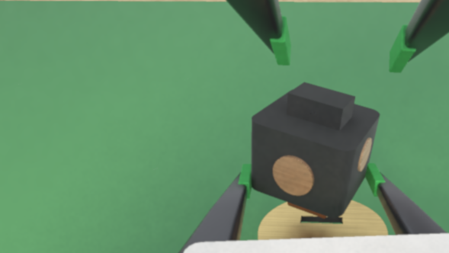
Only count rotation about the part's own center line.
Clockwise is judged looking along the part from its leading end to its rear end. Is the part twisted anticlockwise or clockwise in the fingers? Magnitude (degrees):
28 degrees anticlockwise
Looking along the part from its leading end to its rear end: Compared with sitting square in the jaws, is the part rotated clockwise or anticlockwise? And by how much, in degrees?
28 degrees anticlockwise
